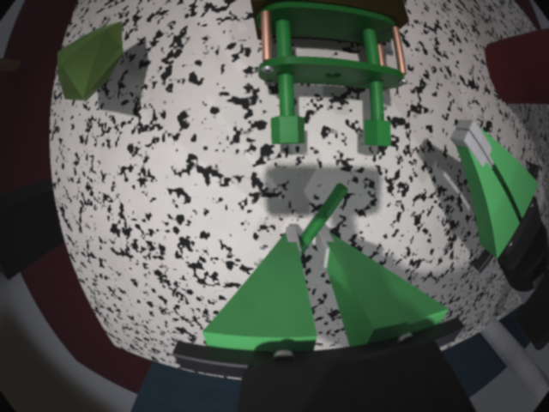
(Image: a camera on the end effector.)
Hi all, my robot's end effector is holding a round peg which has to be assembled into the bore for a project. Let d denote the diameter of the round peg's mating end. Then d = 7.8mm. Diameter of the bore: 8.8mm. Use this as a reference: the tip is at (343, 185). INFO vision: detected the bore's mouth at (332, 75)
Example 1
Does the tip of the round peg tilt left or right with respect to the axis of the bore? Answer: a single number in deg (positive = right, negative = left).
32
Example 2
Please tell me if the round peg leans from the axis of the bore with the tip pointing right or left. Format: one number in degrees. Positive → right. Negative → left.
32
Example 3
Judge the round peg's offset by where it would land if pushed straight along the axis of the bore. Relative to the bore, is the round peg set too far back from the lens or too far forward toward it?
Too far back from the lens, 9 mm.
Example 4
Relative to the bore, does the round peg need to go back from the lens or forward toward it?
Forward toward the lens, 9 mm.
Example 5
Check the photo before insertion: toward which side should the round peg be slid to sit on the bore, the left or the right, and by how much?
The left, 5 mm
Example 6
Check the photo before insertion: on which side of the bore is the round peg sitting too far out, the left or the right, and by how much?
The right, 5 mm
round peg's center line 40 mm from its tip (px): (306, 238)
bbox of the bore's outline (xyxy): [324, 72, 341, 77]
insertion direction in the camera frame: [-0.04, -0.96, -0.29]
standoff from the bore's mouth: 62 mm
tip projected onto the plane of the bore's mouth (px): (342, 80)
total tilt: 33 degrees
